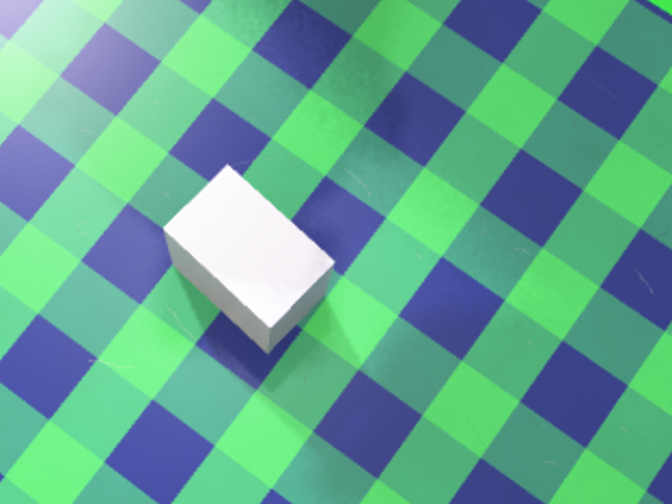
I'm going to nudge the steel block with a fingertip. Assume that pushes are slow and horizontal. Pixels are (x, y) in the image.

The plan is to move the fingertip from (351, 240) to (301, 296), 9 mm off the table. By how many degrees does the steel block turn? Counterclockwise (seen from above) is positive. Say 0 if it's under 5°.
-25
